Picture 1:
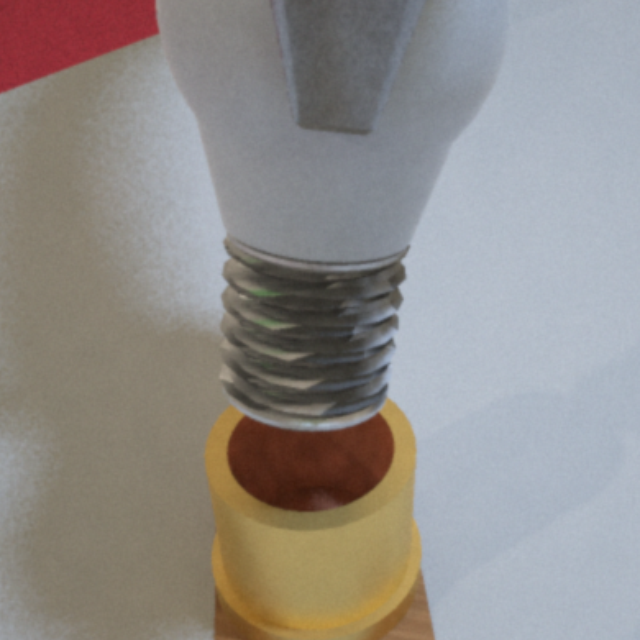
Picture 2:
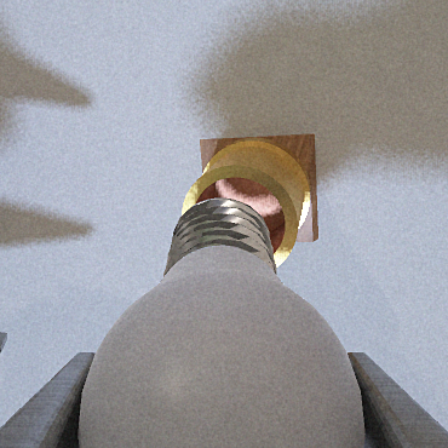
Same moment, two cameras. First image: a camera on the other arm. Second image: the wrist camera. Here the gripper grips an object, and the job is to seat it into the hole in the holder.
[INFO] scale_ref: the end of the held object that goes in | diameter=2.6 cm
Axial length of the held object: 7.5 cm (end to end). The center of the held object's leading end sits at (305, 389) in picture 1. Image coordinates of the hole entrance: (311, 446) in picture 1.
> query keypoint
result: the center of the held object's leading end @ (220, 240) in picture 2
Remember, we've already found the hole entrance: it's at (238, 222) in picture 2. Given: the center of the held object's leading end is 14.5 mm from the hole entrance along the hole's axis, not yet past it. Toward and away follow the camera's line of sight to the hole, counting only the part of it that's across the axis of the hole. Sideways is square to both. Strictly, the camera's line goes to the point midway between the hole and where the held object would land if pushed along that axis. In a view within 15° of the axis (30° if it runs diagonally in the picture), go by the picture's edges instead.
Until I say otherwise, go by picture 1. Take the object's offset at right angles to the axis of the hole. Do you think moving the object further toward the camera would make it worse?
Yes

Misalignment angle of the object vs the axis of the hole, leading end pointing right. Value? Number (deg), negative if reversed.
-7

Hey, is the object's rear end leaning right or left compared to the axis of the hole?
Right

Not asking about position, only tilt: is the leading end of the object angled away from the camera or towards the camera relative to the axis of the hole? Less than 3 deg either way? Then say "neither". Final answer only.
Towards
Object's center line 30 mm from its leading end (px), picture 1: (320, 197)
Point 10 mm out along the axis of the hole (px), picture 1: (308, 402)
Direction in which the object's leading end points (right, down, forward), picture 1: [-0.11, 0.87, 0.47]
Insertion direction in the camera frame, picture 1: [-0.02, 0.74, 0.67]
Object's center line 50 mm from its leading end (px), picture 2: (221, 391)
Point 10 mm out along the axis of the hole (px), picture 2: (230, 235)
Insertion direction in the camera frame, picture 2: [0.23, -0.22, 0.95]
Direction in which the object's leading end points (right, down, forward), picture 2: [0.00, -0.33, 0.95]
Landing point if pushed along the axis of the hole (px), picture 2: (232, 221)
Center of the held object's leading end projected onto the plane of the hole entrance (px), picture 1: (309, 454)
